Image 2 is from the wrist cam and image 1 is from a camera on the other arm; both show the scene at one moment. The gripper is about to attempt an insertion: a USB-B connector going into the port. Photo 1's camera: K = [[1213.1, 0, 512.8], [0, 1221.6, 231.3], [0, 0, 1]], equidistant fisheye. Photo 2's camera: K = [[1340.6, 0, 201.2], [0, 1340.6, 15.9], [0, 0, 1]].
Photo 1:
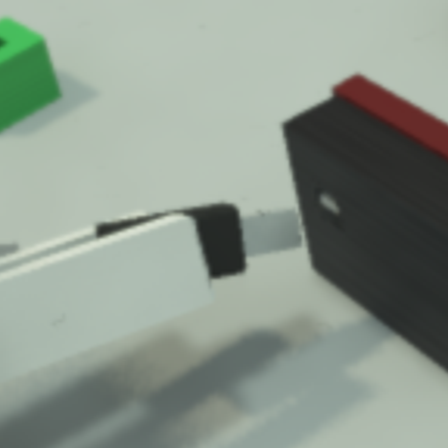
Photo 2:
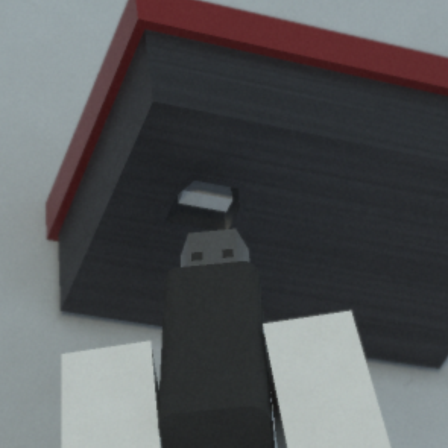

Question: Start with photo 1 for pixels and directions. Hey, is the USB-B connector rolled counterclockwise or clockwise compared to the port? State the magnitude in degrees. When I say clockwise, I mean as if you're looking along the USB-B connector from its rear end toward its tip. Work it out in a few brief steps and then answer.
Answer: Across its tip, its midline runs from (290, 207) to (295, 245)
Matched to the port, that would run from (293, 210) to (292, 242)
So it's rolled about 26° counterclockwise
So: counterclockwise, 26°

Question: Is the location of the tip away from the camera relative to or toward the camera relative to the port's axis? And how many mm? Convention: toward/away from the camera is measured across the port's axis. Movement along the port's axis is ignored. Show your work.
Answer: Photo 1: tip at (292, 226), port at (327, 206)
Photo 2: tip at (215, 256), port at (206, 205)
Let g be the gap along the axis, d the offset away from photo 1's camera, and s the offset downward in photo 1
s ≈ 0.0 mm
In photo 1 it looks 7.7 mm out along the axis: 0.92 g + 0.4 d = 7.7
In photo 2 it looks 0.2 mm across the axis (right is positive): -0.97 d + 0.23 s = 0.2
Solving: g = 8.5 mm, d = -0.2 mm
So: toward, 0.2 mm

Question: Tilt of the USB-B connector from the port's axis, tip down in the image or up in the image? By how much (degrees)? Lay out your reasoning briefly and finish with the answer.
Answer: Tip at (292, 226)
10 mm back along its center line: (244, 235)
If it were straight, that would be at (250, 251)
The difference has a component of 16.6 px up in the image
At about 5.27 px/mm, that's 16.6 / 5.27 = 3.1 mm
Its rear end leans asin(3.1 / 10) = 18° that way, so its tip points down in the image
So: down, 18°

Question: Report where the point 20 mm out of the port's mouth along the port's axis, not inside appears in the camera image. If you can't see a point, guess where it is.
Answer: (243, 255)

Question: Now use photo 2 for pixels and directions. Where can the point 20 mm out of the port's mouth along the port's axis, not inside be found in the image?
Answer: (225, 334)

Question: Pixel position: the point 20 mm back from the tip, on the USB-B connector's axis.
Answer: (217, 356)

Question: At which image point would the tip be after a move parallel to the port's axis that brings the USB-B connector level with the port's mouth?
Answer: (207, 205)

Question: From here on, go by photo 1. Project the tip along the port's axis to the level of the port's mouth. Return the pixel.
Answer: (327, 206)
